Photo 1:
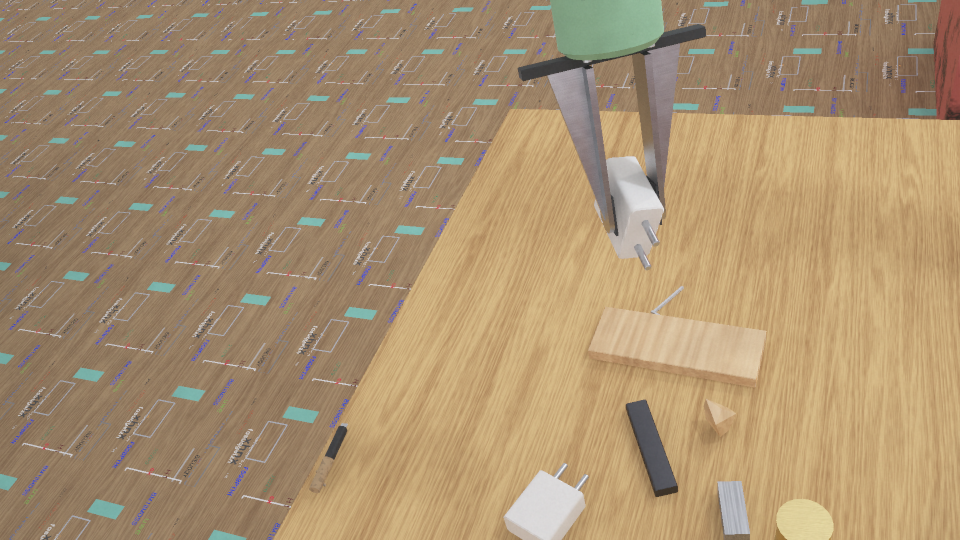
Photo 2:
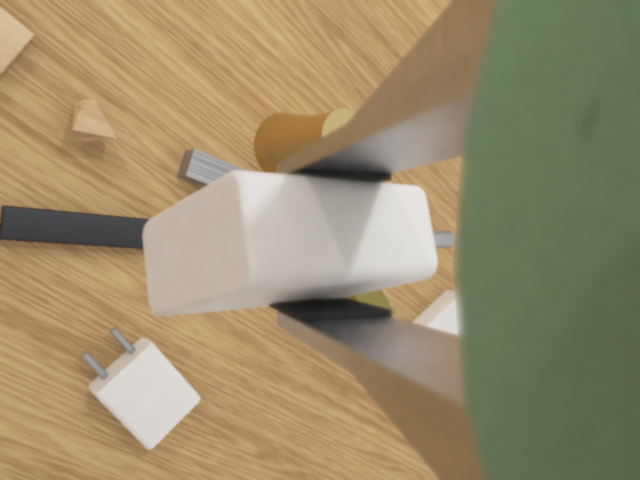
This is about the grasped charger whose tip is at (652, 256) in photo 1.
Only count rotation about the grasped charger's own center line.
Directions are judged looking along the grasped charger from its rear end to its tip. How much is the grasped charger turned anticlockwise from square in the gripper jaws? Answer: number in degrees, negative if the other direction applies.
13
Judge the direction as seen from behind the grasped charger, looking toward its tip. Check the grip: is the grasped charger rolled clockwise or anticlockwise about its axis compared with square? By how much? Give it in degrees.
Anticlockwise, 13°
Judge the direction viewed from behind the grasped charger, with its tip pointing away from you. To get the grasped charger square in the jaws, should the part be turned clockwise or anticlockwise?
Clockwise
